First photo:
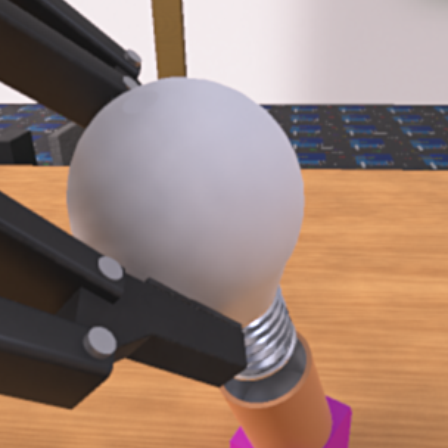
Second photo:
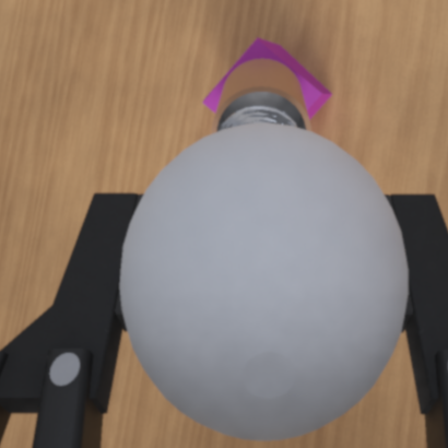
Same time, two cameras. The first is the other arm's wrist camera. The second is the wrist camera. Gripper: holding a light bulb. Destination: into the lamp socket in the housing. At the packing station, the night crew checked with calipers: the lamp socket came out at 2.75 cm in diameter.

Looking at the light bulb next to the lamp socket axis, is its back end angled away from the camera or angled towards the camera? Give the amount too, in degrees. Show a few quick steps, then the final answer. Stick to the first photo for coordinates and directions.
If it were straight, the light bulb would be seen about 38° from end-on
It's seen about 37° from end-on
Its back end leans 38 - 37 = 1° towards the camera, so its leading end points away from the camera
So: 1° towards
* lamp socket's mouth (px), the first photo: (262, 363)
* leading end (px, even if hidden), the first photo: (254, 344)
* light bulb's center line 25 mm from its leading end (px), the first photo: (229, 292)
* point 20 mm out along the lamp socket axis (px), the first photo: (244, 324)
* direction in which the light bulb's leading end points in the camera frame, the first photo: [0.27, 0.60, 0.75]
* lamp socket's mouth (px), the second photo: (261, 135)
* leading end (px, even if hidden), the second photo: (258, 146)
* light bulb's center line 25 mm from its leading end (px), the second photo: (260, 185)
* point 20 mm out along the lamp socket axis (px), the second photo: (261, 161)
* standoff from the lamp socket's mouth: 9.3 mm
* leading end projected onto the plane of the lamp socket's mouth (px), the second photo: (259, 135)
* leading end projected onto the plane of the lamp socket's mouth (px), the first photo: (262, 361)
